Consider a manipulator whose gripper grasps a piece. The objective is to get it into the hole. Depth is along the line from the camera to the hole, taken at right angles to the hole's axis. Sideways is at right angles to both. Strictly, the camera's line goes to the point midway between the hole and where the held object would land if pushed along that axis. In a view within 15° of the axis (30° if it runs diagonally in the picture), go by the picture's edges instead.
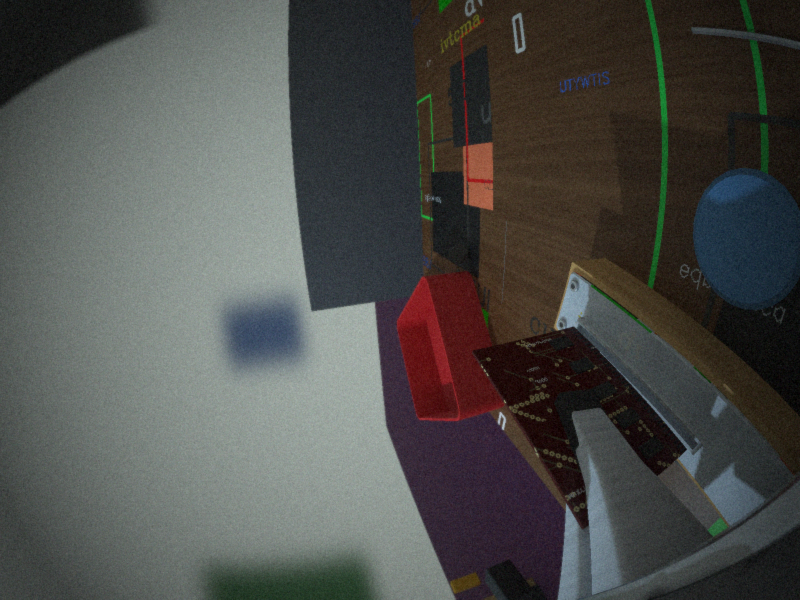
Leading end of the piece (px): x=627, y=382
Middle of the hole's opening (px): x=633, y=380
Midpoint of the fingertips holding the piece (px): x=569, y=402
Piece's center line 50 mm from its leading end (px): x=527, y=426
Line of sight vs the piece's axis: 41°
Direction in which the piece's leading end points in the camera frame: [0.96, -0.13, 0.23]
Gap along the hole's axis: 3 mm
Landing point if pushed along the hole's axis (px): x=631, y=380
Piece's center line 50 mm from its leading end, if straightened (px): x=527, y=427
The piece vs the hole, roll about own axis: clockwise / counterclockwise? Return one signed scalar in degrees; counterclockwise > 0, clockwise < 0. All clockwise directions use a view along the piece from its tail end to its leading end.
-1
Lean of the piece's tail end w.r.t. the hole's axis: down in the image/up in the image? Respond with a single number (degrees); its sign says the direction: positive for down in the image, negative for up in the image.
-1
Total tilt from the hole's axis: 1°
